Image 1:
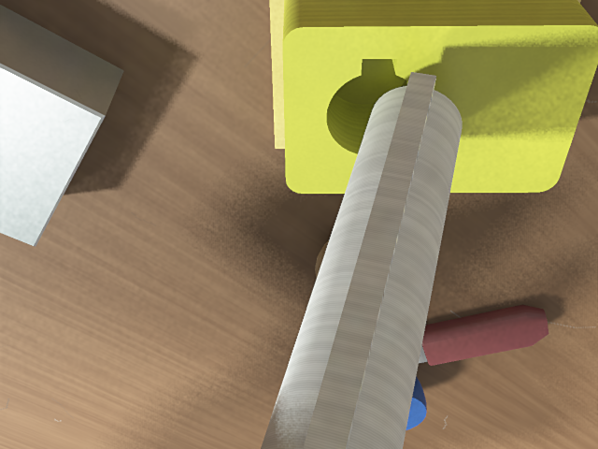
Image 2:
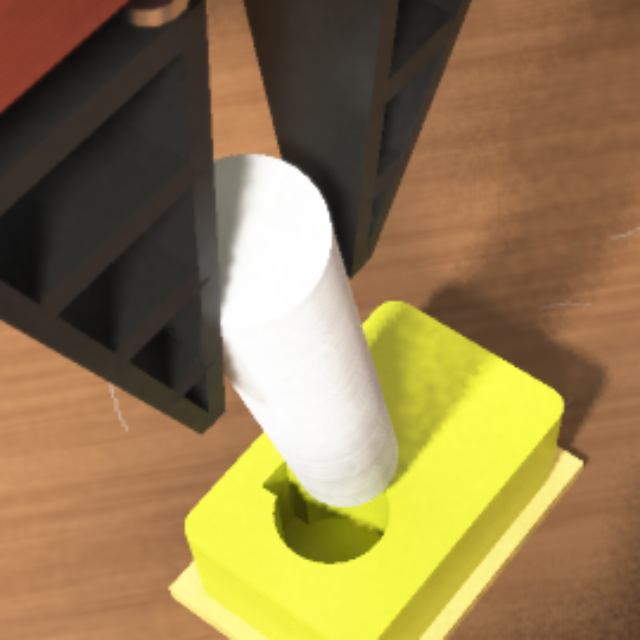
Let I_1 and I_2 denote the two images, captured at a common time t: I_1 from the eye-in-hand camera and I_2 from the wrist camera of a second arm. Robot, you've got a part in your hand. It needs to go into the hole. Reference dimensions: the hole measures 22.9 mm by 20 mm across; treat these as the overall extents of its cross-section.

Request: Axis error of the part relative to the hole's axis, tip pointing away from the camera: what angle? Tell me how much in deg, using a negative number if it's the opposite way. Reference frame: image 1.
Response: -3
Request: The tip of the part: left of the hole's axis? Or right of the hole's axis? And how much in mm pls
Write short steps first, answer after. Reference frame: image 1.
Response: Tip at (415, 123), hole at (374, 116)
Gap along the axis ≈ 6.4 mm
Pushed straight in, it lands at (411, 106)
Its miss has a component of 37.9 px right
Scale that way ≈ 4.95 px/mm
Offset = 37.9 / 4.95 = 7.7 mm
Answer: Right, 7.7 mm
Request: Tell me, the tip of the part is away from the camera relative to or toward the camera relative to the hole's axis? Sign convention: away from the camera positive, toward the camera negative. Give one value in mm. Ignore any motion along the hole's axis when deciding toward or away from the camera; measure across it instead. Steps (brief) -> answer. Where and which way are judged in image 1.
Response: Image 1: tip at (415, 123), hole at (374, 116)
Image 2: tip at (345, 455), hole at (331, 511)
Let g be the gap along the axis, d the offset away from image 1's camera, and s the offset to the right in image 1
s ≈ 7.6 mm
In image 1 it looks 2.9 mm out along the axis: 0.54 g + 0.84 d - 0.04 s = 2.9
In image 2 it looks 9.1 mm out along the axis: 0.48 g - 0.42 d + 0.77 s = 9.1
Solving: g = 6.5 mm, d = -0.3 mm
Answer: -0.3
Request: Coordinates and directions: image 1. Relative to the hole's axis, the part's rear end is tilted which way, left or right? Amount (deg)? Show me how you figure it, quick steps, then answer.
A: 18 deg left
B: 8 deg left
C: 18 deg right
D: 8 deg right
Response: Tip at (415, 123)
50 mm back along its center line: (360, 338)
If it were straight, that would be at (466, 322)
The difference has a component of 107.9 px left
At about 7.05 px/mm, that's 107.9 / 7.05 = 15.3 mm
Its rear end leans asin(15.3 / 50) = 18° that way, so its tip points right
Answer: A
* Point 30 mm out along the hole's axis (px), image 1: (390, 210)
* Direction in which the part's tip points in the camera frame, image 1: [0.28, -0.74, 0.62]
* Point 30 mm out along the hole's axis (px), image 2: (321, 416)
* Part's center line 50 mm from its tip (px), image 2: (305, 371)
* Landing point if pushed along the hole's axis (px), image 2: (347, 474)
